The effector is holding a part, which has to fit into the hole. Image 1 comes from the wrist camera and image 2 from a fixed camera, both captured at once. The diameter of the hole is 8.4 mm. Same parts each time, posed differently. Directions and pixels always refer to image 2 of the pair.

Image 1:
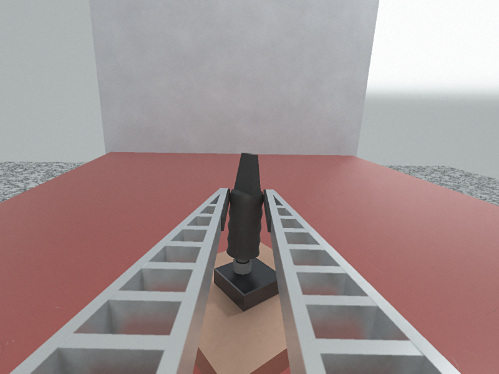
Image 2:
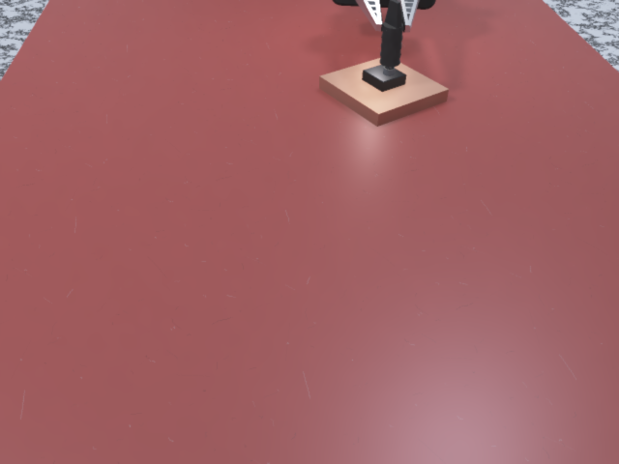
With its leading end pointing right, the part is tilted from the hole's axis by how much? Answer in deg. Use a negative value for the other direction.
1.3
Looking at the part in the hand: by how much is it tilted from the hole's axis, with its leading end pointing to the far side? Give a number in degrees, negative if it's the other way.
2.8
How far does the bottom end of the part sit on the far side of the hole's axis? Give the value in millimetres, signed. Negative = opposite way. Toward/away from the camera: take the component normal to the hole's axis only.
0.0
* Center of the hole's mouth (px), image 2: (389, 67)
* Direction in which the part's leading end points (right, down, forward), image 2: [0.00, 0.73, 0.68]
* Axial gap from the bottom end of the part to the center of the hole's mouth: 0.4 mm

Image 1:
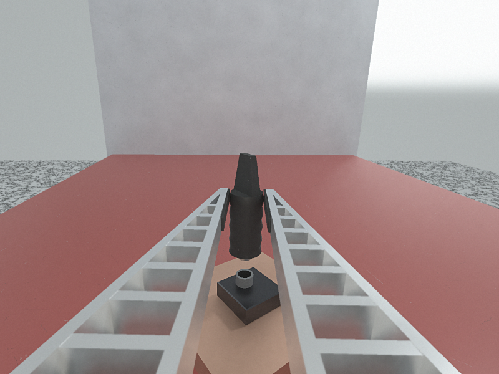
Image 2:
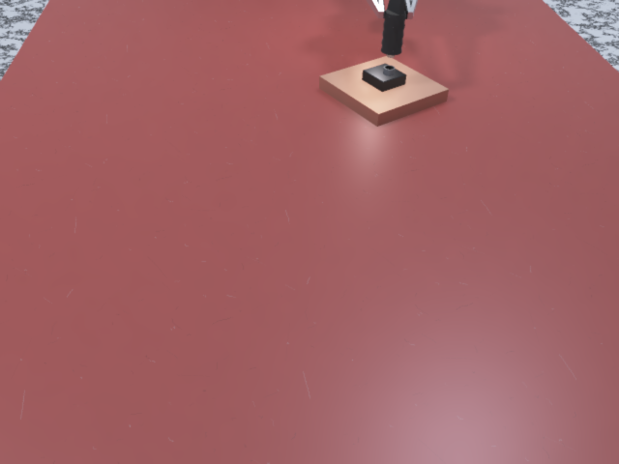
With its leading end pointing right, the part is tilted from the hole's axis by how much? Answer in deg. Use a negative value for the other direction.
0.0
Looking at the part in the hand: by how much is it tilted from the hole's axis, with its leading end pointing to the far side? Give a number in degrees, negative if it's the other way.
0.0
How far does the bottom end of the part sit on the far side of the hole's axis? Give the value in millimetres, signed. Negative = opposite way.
0.0
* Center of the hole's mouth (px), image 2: (389, 67)
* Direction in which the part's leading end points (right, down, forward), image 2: [-0.03, 0.76, 0.65]
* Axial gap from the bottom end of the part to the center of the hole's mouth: 11.4 mm
